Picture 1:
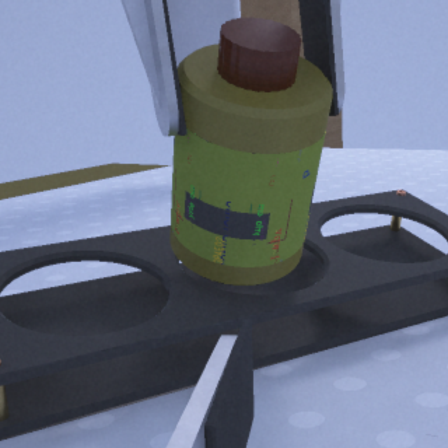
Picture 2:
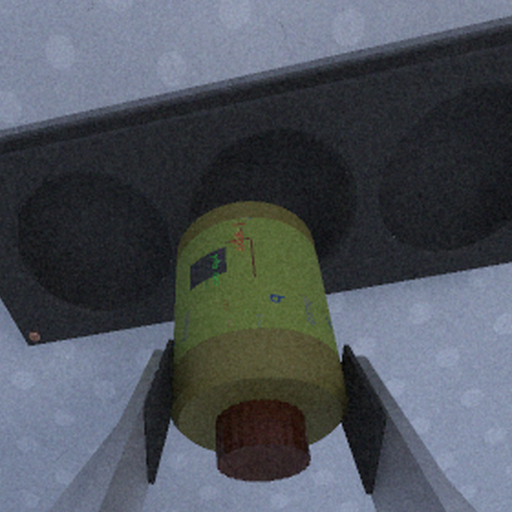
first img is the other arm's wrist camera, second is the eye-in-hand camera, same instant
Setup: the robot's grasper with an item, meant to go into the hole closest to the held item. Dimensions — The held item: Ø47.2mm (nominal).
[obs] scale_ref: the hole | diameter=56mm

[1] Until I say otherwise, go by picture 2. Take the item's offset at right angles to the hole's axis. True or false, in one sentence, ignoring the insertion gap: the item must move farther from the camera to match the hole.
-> False, it must not move farther from the camera.

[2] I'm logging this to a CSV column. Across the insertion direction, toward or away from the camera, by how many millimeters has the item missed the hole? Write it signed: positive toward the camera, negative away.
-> -6.1

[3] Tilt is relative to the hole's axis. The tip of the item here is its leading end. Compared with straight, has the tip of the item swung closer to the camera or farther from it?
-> closer

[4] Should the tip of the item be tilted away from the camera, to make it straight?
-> Yes

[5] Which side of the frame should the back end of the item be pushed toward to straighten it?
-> Right

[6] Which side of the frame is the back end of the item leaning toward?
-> Left

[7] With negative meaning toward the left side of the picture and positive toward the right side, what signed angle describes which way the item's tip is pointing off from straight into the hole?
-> +4°

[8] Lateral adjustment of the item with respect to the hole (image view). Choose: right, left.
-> Right
